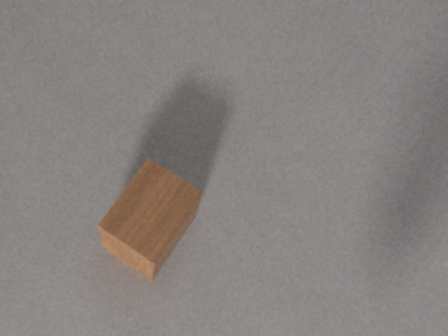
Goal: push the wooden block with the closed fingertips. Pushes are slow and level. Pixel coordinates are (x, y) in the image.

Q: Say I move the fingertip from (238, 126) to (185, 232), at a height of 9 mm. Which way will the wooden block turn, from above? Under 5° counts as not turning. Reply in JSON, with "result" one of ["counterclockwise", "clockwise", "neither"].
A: {"result": "clockwise"}
